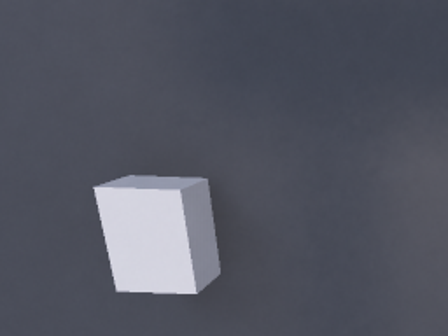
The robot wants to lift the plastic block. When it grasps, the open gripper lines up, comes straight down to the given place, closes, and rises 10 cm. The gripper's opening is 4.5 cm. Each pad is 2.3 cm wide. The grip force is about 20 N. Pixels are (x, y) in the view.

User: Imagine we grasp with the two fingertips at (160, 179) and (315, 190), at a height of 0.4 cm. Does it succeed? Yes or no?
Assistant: No
